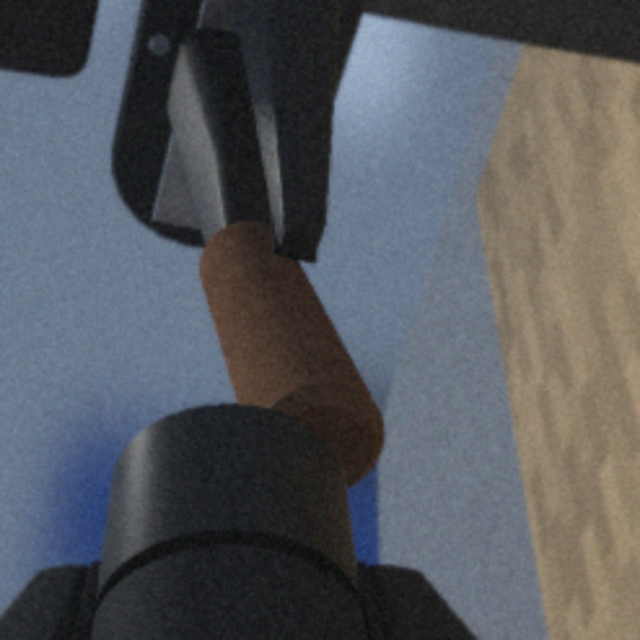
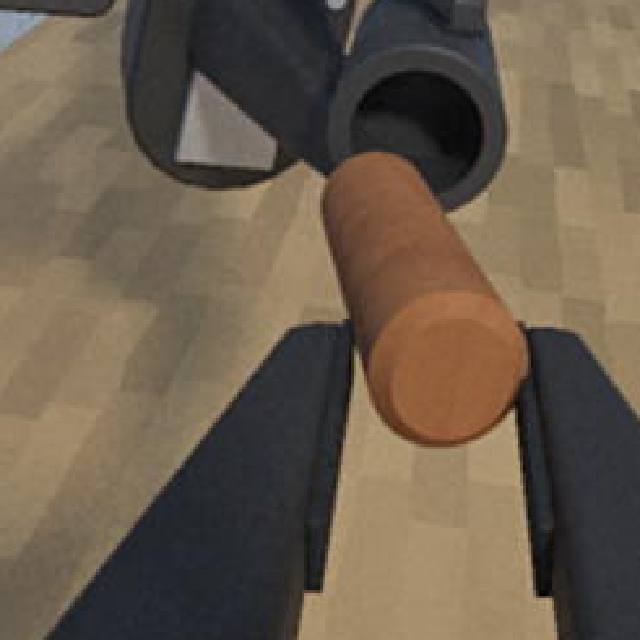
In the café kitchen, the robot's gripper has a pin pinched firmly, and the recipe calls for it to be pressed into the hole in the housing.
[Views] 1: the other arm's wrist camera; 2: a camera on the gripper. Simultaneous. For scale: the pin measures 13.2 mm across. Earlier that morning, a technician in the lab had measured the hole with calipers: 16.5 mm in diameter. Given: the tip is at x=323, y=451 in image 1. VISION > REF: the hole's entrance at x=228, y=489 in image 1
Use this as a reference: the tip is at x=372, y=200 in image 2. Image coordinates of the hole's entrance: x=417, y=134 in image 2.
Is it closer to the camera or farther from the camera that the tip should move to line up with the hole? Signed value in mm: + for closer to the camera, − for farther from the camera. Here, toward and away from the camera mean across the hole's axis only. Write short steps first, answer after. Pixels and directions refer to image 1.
Image 1: tip at x=323, y=451, hole at x=228, y=489
Image 2: tip at x=372, y=200, hole at x=417, y=134
Let g be the gap along the axis, d the offset away from image 1's camera, and s the offset to the right in image 1
s ≈ 9.3 mm
In image 1 it looks 3.5 mm out along the axis: 0.73 g - 0.69 d + 0.04 s = 3.5
In image 2 it looks -4.9 mm across the axis (right is positive): 0.97 d - 0.24 s = -4.9
Solving: g = 1.7 mm, d = -2.8 mm
Answer: -2.8

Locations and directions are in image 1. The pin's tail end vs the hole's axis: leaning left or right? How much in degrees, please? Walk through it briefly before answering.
Tip at x=323, y=451
30 mm back along its center line: x=265, y=311
If it were straight, that would be at x=303, y=272
The difference has a component of 39.8 px left
At about 8.19 px/mm, that's 39.8 / 8.19 = 4.9 mm
Its tail end leans asin(4.9 / 30) = 9° that way, so its tip points right
Answer: 9° left

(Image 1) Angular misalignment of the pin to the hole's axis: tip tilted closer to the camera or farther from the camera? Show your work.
Tip at x=323, y=451
30 mm back along its center line: x=265, y=311
If it were straight, that would be at x=303, y=272
The difference has a component of 33.2 px farther from the camera
At about 6.68 px/mm, that's 33.2 / 6.68 = 5.0 mm
Its tail end leans asin(5.0 / 30) = 10° that way, so its tip points closer to the camera
Answer: Closer
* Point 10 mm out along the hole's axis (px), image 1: x=228, y=416
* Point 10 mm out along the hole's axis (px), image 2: x=414, y=165
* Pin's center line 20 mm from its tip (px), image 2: x=399, y=260
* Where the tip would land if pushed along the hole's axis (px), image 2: x=373, y=195
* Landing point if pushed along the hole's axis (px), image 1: x=325, y=464
